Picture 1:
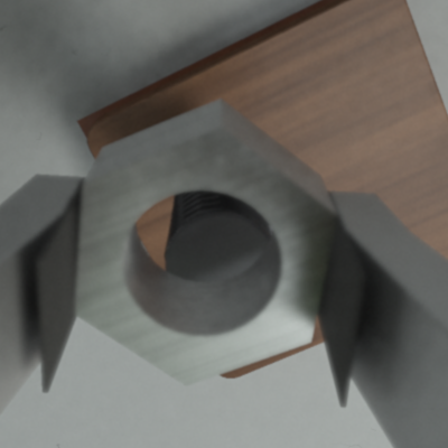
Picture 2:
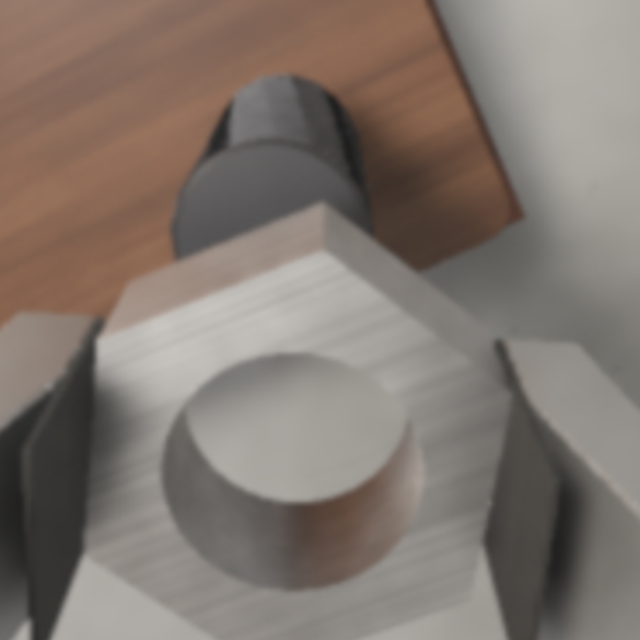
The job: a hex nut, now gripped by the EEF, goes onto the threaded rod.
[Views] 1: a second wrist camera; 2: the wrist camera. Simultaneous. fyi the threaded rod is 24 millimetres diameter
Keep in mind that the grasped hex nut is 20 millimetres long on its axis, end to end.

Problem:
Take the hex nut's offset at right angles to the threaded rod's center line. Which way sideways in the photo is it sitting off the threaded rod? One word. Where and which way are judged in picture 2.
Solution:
right
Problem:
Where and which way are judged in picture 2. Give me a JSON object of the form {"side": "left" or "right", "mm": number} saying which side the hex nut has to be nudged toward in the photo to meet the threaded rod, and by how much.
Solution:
{"side": "left", "mm": 5}
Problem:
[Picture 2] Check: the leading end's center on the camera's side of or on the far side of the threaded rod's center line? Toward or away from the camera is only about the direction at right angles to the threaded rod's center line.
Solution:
Far side
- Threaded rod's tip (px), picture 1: (221, 266)
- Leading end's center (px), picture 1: (204, 220)
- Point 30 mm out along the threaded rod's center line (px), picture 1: (221, 339)
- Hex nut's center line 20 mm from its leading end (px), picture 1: (202, 265)
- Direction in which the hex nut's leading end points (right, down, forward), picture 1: [-0.01, -0.40, 0.92]
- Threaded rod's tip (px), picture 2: (271, 241)
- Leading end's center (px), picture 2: (296, 400)
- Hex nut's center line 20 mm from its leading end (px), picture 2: (292, 475)
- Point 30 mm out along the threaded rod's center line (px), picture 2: (259, 319)
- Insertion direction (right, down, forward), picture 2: [0.00, -0.40, 0.92]
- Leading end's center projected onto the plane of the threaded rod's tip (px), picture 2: (298, 362)
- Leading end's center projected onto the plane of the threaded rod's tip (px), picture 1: (206, 197)
